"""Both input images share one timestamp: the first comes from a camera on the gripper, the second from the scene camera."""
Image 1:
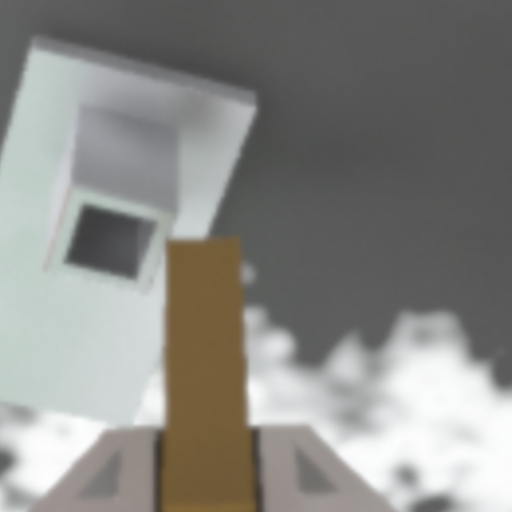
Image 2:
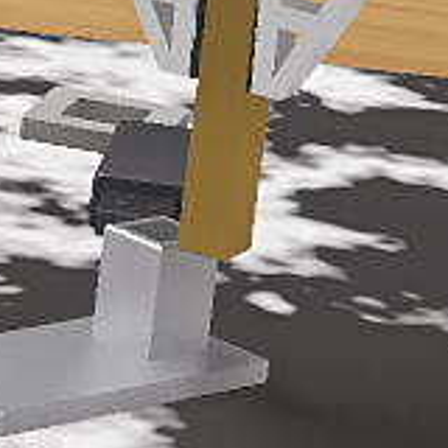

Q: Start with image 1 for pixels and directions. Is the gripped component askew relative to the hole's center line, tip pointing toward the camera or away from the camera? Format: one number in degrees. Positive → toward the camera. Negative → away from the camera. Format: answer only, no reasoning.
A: 0

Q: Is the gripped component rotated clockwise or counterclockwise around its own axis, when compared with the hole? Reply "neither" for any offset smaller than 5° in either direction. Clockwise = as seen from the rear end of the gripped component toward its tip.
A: Counterclockwise

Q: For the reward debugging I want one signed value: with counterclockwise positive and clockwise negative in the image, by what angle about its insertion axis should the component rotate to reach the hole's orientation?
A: -19°

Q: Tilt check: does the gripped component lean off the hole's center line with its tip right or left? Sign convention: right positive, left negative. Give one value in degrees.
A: 0

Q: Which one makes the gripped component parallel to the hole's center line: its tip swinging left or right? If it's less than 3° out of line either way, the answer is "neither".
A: neither

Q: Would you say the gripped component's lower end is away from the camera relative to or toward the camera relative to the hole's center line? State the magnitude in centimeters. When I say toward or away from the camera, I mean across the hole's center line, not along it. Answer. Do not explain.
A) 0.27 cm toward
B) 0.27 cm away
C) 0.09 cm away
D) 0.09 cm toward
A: B

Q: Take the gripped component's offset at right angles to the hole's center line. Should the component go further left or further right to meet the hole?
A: left
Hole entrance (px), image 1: [110, 242]
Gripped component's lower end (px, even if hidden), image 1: [203, 265]
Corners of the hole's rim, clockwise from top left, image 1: [82, 202], [158, 221], [136, 281], [63, 263]
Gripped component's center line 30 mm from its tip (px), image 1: [207, 454]
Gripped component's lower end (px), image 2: [213, 250]
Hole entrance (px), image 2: [162, 231]
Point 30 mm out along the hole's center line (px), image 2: [186, 34]
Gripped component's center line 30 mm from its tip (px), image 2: [238, 51]
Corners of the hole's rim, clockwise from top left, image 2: [122, 226], [163, 219], [202, 235], [162, 242]
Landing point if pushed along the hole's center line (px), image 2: [213, 251]
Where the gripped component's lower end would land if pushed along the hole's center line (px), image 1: [203, 264]
